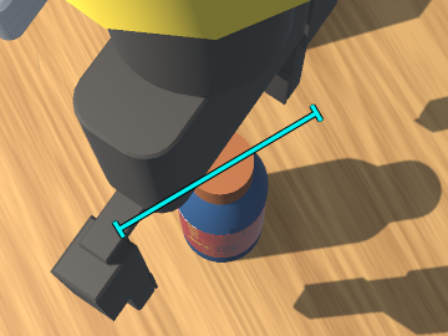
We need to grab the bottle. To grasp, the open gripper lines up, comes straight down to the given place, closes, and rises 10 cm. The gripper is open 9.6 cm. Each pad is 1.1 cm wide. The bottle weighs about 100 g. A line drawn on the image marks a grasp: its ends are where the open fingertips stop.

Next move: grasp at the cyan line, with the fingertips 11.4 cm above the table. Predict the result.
It's held firmly, and lifts cleanly.
